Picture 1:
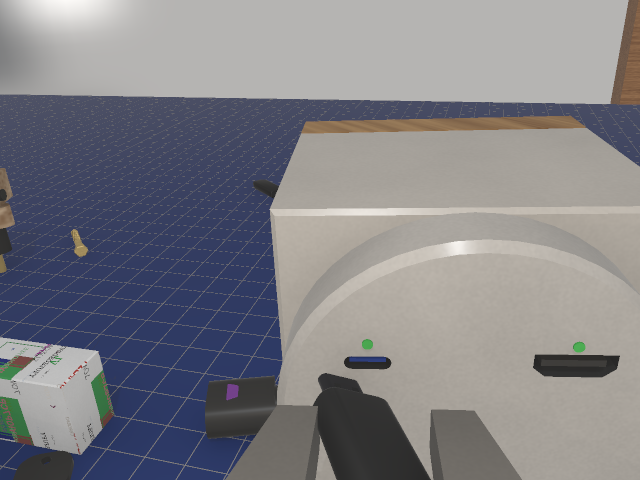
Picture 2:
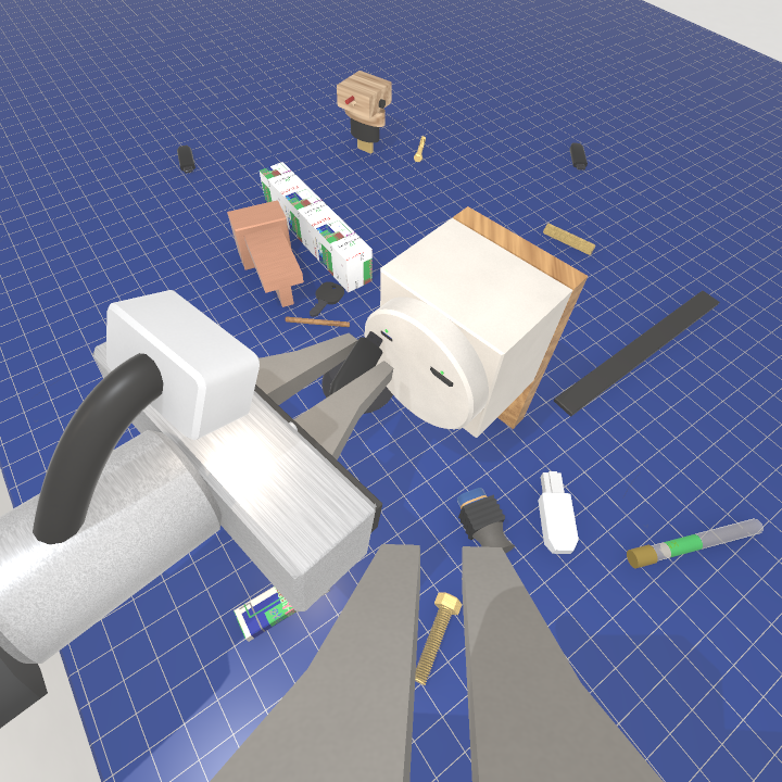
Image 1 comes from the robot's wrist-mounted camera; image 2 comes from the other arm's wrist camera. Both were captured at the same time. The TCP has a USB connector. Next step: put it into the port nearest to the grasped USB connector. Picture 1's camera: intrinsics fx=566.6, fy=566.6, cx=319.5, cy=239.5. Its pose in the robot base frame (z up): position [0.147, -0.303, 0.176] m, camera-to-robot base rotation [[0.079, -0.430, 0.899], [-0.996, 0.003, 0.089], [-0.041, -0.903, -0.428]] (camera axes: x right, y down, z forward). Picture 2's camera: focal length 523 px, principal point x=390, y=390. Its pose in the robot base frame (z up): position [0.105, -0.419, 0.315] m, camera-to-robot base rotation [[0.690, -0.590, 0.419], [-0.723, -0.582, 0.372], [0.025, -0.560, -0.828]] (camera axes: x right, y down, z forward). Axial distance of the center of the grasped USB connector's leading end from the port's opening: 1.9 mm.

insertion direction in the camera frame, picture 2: [0.69, -0.59, 0.42]
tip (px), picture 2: x=376, y=336
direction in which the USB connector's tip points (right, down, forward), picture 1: [-0.27, -0.41, 0.87]
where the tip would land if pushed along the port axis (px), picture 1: x=338, y=374
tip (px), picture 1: x=337, y=381
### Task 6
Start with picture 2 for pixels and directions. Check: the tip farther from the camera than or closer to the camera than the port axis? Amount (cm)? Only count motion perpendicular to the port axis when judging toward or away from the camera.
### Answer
0.5 cm farther
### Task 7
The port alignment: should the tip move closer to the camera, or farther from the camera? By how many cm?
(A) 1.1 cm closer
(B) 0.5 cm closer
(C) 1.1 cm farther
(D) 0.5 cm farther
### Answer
B
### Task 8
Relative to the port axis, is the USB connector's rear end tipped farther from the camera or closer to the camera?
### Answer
closer
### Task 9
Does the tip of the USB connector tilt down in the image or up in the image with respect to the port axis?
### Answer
up
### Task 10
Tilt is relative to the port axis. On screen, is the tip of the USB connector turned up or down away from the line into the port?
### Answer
up
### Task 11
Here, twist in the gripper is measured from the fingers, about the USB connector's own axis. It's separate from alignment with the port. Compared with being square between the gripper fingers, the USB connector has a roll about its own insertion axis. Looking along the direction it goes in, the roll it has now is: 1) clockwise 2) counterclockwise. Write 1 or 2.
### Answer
1
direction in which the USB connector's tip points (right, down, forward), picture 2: [0.40, -0.76, 0.51]
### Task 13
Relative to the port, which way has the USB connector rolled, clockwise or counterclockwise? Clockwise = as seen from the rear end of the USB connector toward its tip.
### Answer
clockwise
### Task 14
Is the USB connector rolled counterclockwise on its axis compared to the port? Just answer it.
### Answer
no
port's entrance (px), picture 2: x=386, y=336
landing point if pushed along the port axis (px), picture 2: x=379, y=334
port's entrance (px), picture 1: x=367, y=362
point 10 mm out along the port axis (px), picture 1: x=367, y=400
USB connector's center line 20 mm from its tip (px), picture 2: x=359, y=364
